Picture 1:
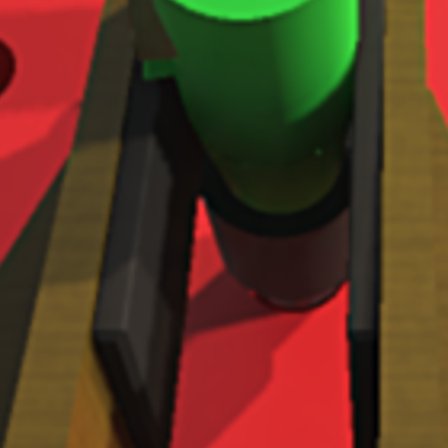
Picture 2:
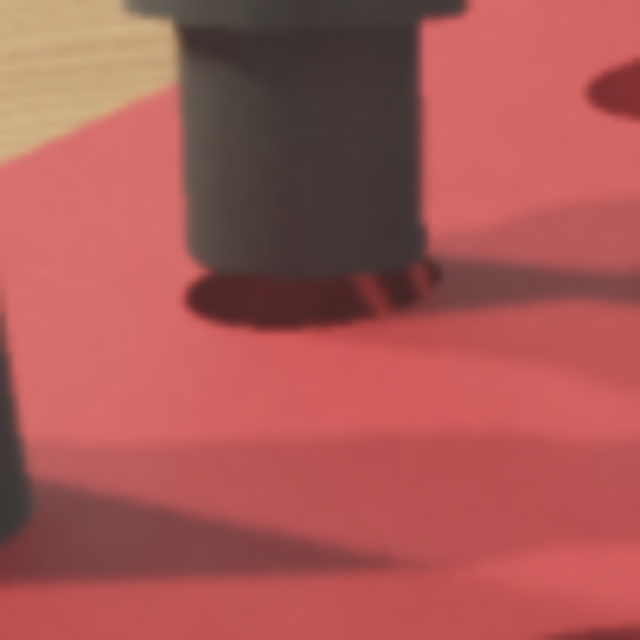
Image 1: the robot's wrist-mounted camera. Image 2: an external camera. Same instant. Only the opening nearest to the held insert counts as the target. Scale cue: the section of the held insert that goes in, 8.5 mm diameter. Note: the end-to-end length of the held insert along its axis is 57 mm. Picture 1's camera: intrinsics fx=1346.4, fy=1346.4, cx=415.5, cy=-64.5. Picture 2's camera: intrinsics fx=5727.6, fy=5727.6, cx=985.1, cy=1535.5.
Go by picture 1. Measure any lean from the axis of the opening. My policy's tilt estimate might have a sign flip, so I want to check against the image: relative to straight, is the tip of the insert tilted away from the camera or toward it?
The tip is tilted away from the camera.
